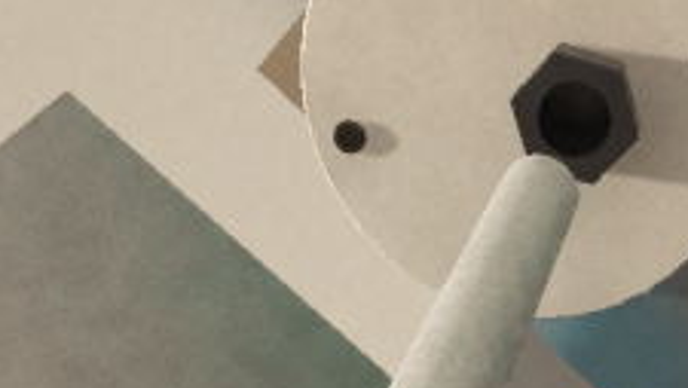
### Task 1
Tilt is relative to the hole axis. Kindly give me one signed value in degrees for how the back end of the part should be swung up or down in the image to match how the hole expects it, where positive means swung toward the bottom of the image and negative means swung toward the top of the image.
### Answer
-8°
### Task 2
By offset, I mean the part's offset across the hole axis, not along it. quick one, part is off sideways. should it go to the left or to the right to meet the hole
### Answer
to the right
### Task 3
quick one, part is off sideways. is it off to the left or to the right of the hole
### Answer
to the left
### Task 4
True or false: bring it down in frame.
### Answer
False
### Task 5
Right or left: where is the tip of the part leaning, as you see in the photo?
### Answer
right
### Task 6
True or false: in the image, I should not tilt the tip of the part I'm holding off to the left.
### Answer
False
